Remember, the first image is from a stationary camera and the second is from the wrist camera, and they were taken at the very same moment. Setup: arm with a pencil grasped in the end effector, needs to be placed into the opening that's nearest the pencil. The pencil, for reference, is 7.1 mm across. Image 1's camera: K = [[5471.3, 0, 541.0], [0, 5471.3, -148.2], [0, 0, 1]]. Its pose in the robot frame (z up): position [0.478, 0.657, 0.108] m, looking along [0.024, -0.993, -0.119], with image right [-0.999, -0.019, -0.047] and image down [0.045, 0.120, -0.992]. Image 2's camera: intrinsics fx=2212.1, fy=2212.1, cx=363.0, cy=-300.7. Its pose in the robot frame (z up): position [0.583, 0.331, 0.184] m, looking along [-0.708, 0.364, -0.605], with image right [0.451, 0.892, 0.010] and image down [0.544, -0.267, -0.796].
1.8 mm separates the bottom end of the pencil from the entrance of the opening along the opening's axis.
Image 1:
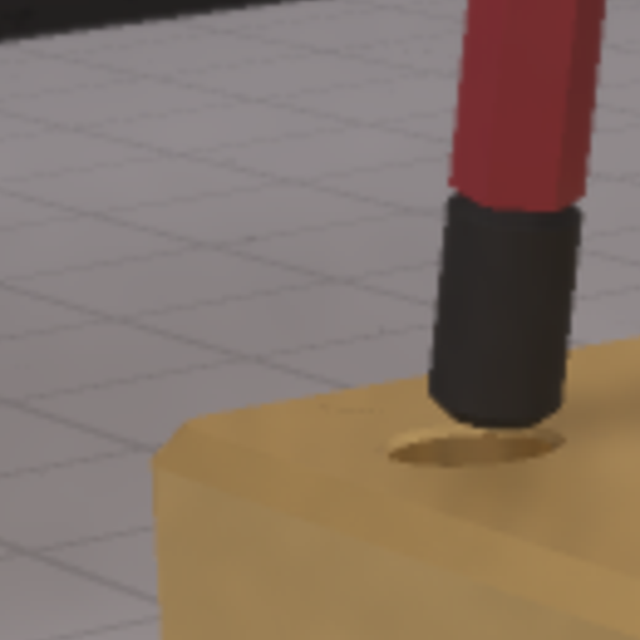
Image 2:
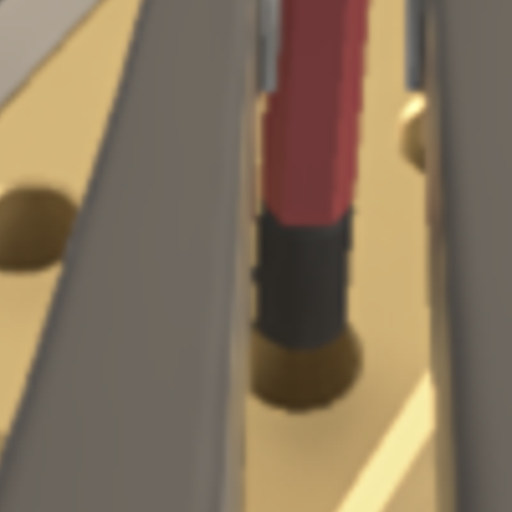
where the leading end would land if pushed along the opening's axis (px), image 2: (299, 342)
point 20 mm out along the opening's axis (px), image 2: (296, 181)
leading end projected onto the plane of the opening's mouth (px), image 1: (494, 446)
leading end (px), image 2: (299, 327)
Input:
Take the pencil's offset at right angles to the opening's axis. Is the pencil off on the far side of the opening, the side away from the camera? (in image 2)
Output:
Yes
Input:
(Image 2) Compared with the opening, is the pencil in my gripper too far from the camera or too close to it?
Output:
It's too far from the camera.
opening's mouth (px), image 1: (471, 444)
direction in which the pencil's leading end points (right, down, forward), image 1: [-0.10, 0.96, 0.25]
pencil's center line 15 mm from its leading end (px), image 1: (521, 142)
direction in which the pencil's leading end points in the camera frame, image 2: [-0.06, 0.90, 0.44]
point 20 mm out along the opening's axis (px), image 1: (452, 69)
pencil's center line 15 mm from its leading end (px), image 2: (308, 167)
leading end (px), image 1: (493, 413)
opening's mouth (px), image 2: (298, 357)
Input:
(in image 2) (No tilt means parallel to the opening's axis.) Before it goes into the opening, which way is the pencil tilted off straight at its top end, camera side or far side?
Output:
Far side
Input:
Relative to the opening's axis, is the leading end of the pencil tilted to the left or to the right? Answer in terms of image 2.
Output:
left
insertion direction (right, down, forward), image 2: [-0.01, 0.80, 0.61]
